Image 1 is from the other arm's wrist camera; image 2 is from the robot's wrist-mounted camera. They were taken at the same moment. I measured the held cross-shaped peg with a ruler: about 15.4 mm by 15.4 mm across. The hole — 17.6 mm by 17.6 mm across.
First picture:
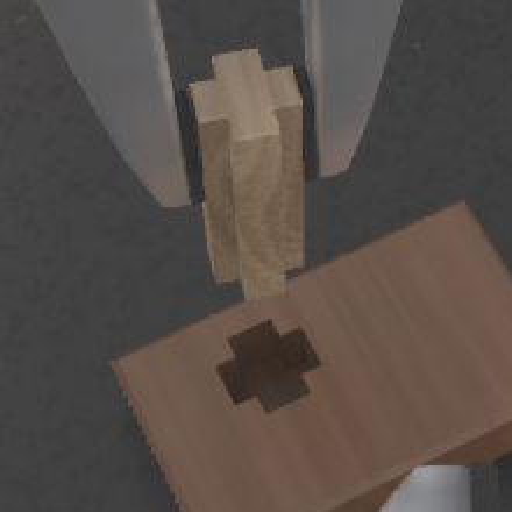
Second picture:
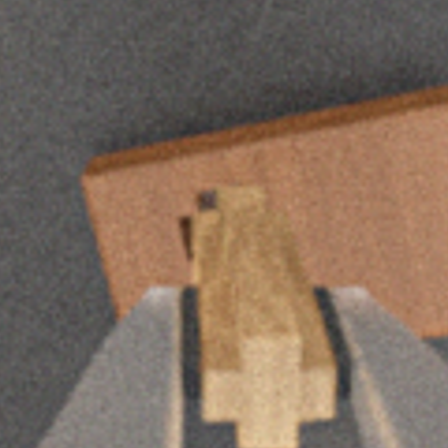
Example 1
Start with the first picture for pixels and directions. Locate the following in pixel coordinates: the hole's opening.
[268, 365]
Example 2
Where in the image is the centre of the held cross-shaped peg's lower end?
[255, 259]
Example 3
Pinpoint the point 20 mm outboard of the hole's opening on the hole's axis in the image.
[255, 314]
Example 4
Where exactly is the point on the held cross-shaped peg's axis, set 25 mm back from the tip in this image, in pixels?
[251, 183]
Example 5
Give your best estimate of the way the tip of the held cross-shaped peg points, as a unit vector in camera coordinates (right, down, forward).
[-0.08, 0.44, 0.89]
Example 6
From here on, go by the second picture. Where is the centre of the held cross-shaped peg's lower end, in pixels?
[239, 230]
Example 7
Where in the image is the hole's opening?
[227, 230]
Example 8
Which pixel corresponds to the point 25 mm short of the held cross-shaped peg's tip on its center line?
[252, 298]
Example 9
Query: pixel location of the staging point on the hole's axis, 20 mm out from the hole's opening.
[224, 270]
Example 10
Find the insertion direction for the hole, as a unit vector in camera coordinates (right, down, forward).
[0.06, -0.32, 0.94]
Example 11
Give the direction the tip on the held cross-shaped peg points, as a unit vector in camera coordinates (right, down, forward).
[-0.02, -0.37, 0.93]
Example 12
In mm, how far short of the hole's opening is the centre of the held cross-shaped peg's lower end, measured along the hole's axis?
23.5 mm
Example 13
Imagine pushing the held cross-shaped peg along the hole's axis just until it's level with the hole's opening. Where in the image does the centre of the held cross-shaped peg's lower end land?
[240, 187]
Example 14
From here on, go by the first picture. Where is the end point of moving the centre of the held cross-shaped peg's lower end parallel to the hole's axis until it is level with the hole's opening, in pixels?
[270, 322]
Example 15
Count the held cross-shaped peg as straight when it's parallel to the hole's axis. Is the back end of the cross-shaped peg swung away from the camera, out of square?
No
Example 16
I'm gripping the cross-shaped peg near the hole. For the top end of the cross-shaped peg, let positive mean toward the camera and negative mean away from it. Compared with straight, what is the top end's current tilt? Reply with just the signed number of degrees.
3
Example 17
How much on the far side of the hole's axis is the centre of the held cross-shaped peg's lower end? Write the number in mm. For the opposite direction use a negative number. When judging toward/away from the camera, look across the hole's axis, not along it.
8.8
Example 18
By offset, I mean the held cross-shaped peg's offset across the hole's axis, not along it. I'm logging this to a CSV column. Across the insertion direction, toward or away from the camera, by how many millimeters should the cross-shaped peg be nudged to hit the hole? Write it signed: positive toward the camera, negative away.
8.8
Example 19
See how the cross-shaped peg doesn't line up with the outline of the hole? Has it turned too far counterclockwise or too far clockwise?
clockwise
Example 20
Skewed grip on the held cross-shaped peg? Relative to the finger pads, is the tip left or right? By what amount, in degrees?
1° left
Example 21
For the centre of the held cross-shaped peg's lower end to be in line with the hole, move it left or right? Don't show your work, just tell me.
left
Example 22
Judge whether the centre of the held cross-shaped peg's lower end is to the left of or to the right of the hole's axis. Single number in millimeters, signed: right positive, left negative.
2.4
